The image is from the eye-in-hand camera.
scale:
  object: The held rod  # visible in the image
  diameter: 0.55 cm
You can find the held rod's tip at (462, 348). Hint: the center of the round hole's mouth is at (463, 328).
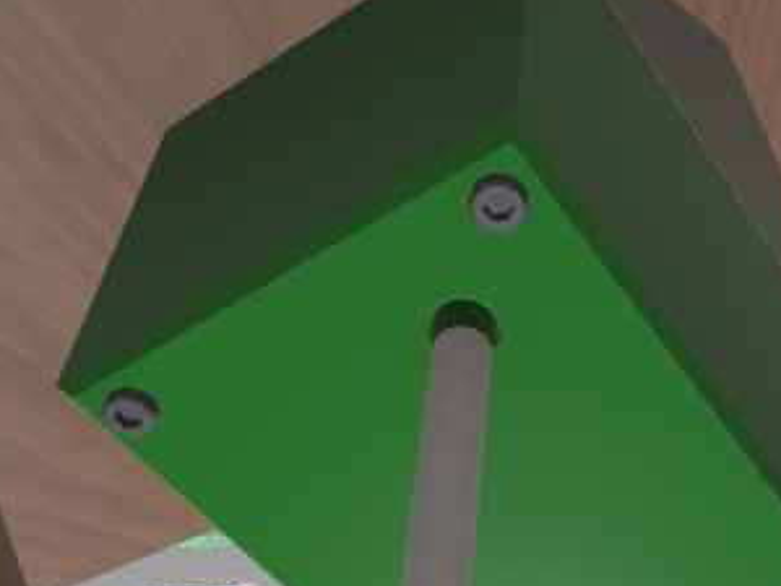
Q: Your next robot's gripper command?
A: It's lined up and straight, so push it straight in.
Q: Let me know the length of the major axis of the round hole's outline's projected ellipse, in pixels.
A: 66 px
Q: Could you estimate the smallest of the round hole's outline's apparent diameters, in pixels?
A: 53 px
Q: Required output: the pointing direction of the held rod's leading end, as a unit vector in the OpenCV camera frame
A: [0.00, -0.68, 0.73]
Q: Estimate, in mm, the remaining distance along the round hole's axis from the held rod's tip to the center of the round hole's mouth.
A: 2.6 mm
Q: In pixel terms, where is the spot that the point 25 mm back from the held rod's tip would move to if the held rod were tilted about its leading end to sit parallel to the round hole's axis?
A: (442, 533)
